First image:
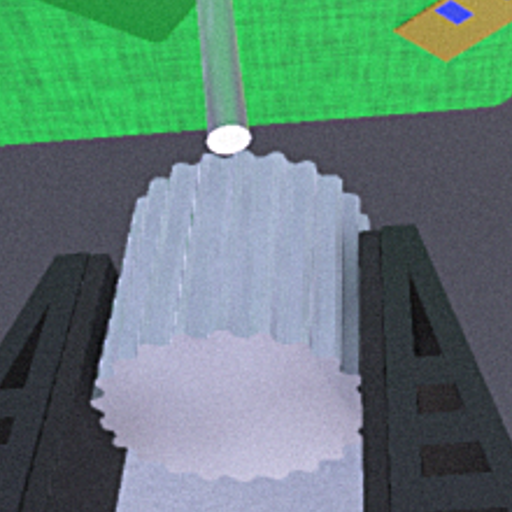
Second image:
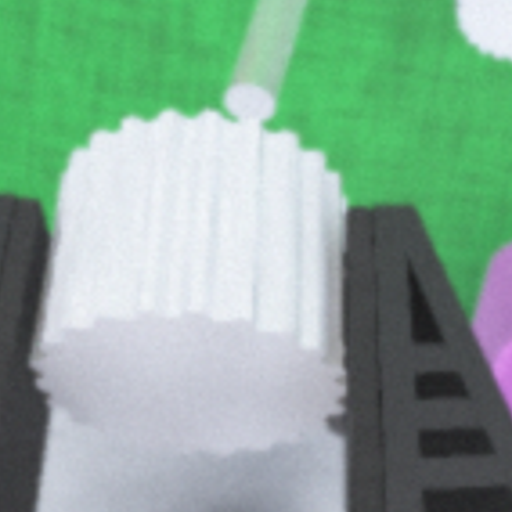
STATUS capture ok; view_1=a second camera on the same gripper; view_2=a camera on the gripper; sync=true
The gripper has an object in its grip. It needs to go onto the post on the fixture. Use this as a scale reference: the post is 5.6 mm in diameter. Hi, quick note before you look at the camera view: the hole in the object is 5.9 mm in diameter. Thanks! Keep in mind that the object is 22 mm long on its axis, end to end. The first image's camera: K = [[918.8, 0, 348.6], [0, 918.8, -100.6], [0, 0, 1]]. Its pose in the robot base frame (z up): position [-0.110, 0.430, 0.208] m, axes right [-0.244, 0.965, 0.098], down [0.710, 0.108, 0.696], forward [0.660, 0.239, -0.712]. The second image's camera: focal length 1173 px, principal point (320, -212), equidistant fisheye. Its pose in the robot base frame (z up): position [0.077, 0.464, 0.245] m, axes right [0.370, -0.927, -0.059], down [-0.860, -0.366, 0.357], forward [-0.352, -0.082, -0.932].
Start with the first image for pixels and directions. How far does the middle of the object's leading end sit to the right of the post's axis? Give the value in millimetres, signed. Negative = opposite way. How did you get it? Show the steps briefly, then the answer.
Leading end at (251, 230), post at (229, 140)
Gap along the axis ≈ 14.9 mm
Pushed straight on, it lands at (239, 133)
Its miss has a component of 11.4 px to the right
Scale that way ≈ 7.48 px/mm
Offset = 11.4 / 7.48 = 1.5 mm
=> +1.5

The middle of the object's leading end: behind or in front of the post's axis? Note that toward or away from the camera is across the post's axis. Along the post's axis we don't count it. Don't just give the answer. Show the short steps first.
The first image: leading end at (251, 230), post at (229, 140)
The second image: leading end at (203, 202), post at (249, 103)
Let g be the gap along the axis, d the offset away from the first image's camera, and s the offset to the right in the first image
s ≈ 1.5 mm
In the first image it looks 11.1 mm out along the axis: 0.79 g + 0.62 d = 11.1
In the second image it looks 11.2 mm out along the axis: 0.69 g - 0.72 d + 0.09 s = 11.2
Solving: g = 14.9 mm, d = -1.1 mm
=> In front

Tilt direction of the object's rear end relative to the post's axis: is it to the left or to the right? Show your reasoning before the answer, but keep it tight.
Leading end at (251, 230)
20 mm back along its center line: (235, 393)
If it were straight, that would be at (271, 397)
The difference has a component of 35.1 px to the left
At about 9.68 px/mm, that's 35.1 / 9.68 = 3.6 mm
Its rear end leans asin(3.6 / 20) = 10° that way, so its leading end points to the right
=> Left

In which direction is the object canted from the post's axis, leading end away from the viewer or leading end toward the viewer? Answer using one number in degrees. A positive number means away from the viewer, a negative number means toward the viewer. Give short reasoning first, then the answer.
If it were straight, the object would be seen about 57° from end-on
It's seen about 53° from end-on
Its rear end leans 57 - 53 = 4° toward the viewer, so its leading end points away from the viewer
=> +4
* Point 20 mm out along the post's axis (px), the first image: (243, 275)
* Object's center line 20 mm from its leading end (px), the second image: (190, 372)
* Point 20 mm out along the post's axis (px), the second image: (207, 235)
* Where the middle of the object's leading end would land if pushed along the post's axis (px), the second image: (235, 107)

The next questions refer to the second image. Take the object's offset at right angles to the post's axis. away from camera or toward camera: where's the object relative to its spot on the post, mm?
away from camera, 1.2 mm
